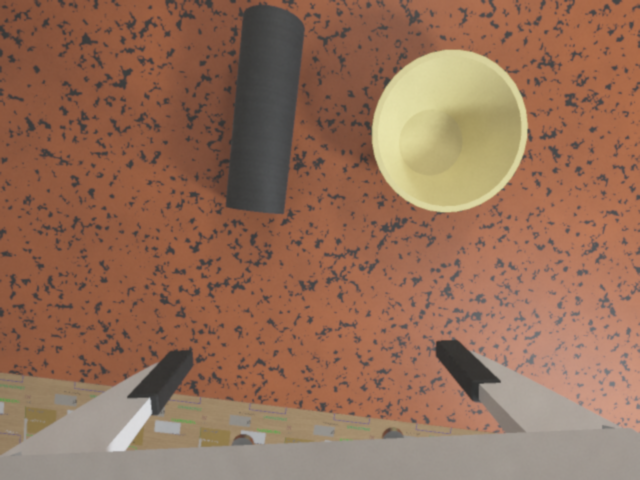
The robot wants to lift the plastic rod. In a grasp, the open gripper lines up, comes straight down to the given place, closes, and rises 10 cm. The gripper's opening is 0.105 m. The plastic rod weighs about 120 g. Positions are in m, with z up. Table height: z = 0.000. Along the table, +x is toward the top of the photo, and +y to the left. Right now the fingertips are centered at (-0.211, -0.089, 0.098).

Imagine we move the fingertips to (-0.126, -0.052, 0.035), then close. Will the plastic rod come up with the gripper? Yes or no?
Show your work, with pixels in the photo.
Open fingertips: (161, 171) and (339, 166)
Their height above the table: 0.035 m
Way in: clear.
The fingers overlap it by 0.003 m from their tips.
They meet a corner or a slope.
That's too steep for friction to hold.
Answer: No
